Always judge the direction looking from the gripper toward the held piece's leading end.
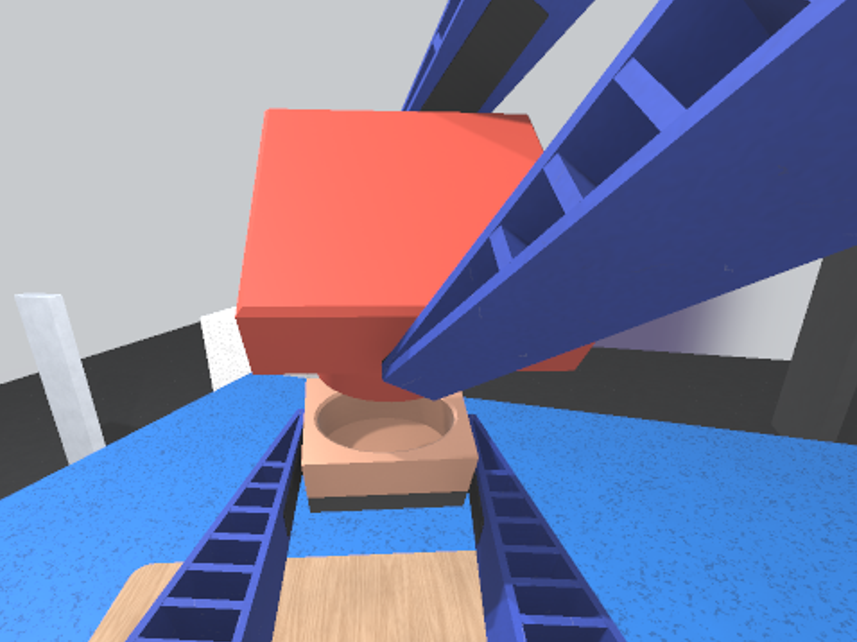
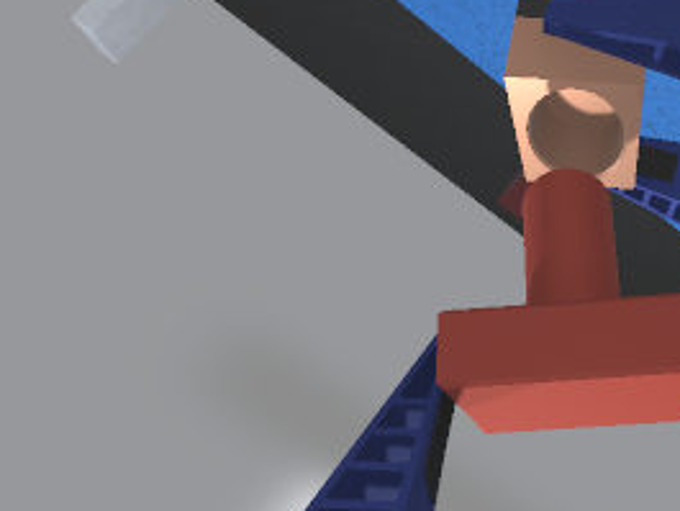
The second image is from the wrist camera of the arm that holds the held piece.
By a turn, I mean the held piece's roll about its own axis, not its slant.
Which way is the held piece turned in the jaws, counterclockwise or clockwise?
counterclockwise
